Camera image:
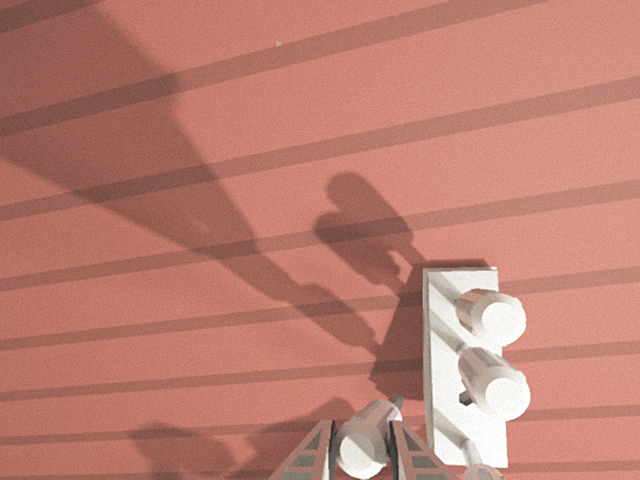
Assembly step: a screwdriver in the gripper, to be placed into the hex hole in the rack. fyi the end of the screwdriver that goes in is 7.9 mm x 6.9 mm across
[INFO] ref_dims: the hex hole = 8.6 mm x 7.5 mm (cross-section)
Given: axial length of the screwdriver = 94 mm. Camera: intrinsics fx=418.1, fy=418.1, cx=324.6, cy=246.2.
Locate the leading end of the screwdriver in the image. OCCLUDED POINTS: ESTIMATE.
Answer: [396, 400]
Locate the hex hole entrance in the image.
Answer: [465, 398]
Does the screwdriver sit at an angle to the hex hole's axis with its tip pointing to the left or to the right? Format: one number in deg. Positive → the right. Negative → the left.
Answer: 5
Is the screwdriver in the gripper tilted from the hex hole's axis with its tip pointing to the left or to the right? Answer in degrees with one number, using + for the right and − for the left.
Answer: 5
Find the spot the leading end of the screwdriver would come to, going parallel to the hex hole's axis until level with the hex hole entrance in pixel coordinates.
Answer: [396, 399]
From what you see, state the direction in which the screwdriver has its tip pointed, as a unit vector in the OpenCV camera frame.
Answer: [0.29, 0.18, 0.94]
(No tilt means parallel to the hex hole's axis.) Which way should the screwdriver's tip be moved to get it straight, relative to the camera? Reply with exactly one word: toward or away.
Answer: toward
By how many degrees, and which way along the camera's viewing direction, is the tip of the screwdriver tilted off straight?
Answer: 8° away from the camera
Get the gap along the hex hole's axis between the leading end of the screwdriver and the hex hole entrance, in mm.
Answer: 1.9
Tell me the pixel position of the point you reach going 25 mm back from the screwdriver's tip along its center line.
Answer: [389, 409]
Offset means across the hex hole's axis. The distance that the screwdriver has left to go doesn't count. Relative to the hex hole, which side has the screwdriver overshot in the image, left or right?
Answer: Left
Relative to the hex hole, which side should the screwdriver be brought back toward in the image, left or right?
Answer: Right
